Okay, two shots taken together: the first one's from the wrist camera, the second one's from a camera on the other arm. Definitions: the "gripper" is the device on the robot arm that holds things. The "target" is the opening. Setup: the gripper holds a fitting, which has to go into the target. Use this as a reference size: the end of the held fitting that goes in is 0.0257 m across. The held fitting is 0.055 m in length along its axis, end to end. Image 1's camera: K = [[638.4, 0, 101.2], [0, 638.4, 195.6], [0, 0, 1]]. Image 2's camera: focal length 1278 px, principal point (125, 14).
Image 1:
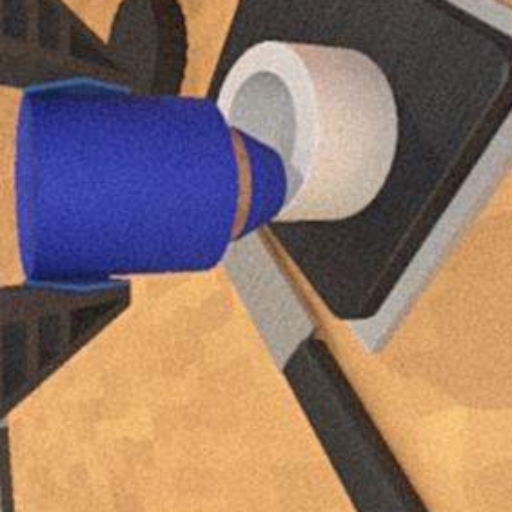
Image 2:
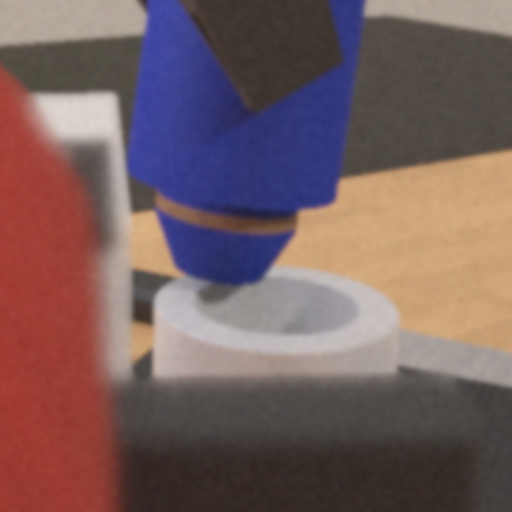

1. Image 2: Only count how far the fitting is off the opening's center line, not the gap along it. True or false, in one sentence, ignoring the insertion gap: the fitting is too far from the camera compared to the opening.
True, it is too far from the camera.
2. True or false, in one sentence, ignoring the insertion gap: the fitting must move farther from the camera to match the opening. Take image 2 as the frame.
False, it must not move farther from the camera.
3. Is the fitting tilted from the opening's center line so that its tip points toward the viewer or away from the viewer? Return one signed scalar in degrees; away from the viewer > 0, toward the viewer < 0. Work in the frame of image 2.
-3
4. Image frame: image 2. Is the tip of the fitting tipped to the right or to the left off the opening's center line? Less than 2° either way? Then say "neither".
left
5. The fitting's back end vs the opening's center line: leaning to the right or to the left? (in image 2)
right
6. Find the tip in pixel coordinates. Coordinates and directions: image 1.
(267, 183)
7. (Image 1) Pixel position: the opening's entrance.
(257, 132)
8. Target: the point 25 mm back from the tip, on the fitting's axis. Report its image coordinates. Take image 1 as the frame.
(162, 185)
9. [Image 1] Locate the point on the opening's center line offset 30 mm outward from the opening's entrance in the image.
(142, 127)
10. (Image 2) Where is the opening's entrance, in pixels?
(275, 304)
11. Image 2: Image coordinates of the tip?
(218, 270)
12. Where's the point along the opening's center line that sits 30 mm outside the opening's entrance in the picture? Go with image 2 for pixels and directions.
(281, 134)
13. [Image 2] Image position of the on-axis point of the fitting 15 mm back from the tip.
(229, 190)
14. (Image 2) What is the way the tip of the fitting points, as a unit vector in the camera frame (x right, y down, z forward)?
[-0.13, 0.99, 0.09]
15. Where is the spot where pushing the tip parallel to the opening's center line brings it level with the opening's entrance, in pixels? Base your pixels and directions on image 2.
(217, 282)
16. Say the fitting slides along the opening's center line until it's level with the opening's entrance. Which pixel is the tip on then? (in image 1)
(275, 183)
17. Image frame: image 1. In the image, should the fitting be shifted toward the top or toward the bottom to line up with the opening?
Toward the top
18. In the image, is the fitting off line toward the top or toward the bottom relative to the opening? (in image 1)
Toward the bottom
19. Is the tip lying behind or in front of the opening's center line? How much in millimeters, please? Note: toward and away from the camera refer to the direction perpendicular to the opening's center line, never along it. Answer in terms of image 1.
8 mm in front
